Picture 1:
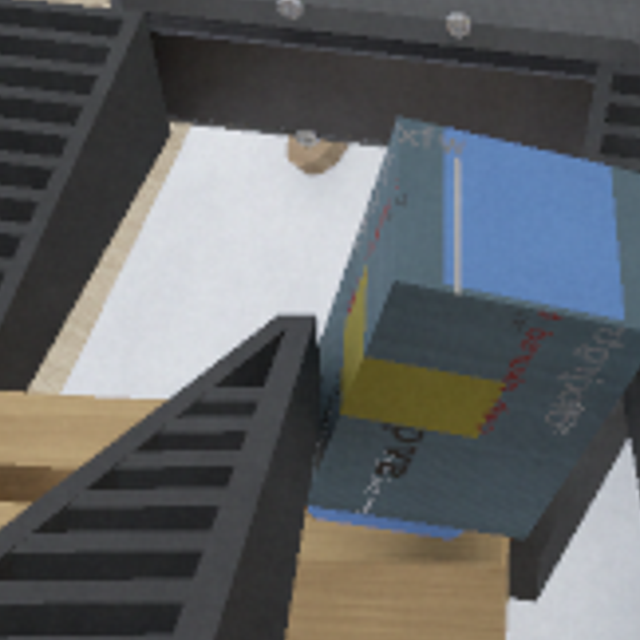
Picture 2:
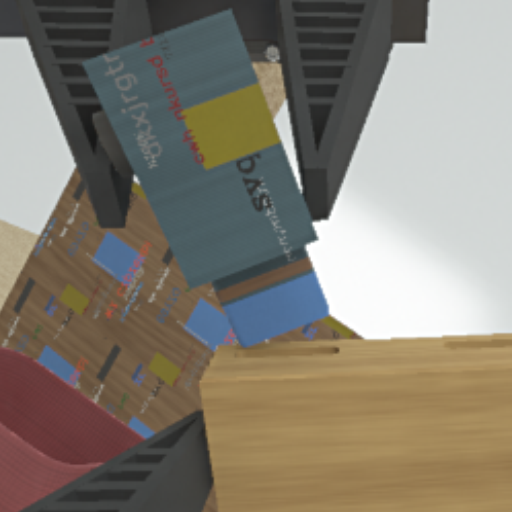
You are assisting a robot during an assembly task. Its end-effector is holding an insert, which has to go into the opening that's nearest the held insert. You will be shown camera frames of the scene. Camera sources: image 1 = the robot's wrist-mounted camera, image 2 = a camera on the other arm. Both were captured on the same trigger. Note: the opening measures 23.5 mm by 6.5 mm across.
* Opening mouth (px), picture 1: (389, 505)
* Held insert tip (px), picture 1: (385, 513)
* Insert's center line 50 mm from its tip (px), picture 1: (497, 284)
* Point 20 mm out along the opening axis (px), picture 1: (381, 419)
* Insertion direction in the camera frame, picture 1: [-0.01, 0.58, 0.81]
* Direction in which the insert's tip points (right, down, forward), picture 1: [-0.32, 0.53, 0.79]
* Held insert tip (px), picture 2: (286, 329)
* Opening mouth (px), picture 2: (287, 352)
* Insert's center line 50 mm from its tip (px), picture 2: (188, 99)
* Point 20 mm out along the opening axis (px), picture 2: (279, 262)
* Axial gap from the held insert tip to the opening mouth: 4 mm
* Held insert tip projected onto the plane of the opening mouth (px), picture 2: (288, 347)
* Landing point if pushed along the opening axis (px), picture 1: (386, 530)
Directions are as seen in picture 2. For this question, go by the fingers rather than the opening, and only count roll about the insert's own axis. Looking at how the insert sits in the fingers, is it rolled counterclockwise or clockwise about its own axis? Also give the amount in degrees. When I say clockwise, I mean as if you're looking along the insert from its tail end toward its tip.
0°
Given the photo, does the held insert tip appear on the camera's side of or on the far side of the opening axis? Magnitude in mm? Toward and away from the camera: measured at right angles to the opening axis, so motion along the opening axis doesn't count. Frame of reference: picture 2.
Far side, 4 mm
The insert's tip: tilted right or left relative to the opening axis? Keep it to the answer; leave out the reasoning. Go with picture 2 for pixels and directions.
Right
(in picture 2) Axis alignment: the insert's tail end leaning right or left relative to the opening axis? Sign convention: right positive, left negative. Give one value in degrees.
-18
